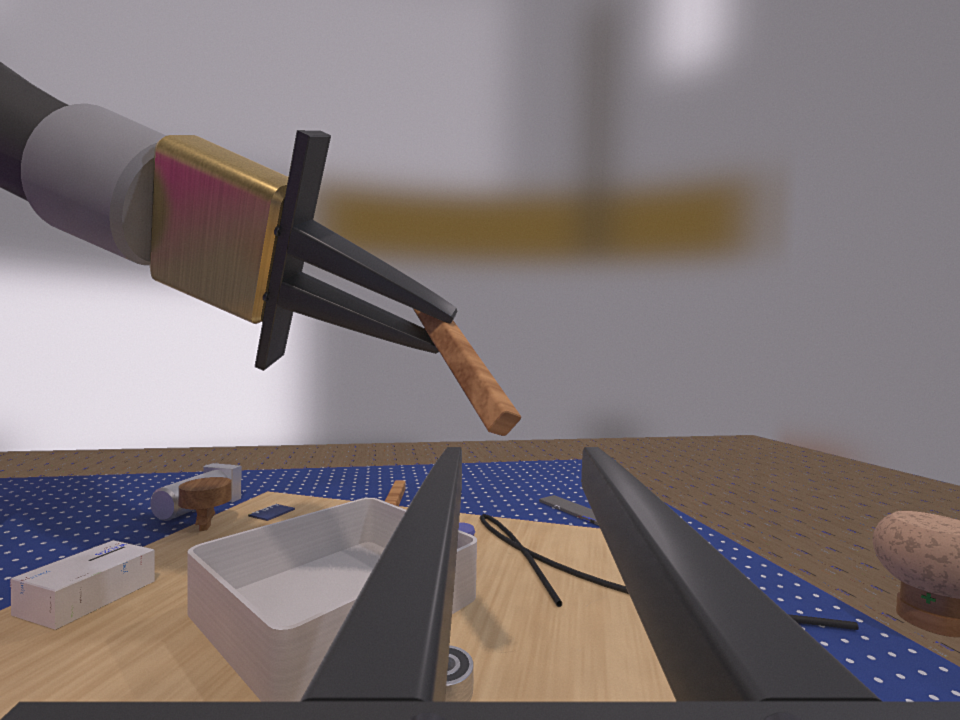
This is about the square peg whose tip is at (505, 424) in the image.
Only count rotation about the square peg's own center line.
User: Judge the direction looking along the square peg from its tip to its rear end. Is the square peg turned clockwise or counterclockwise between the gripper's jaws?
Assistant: clockwise
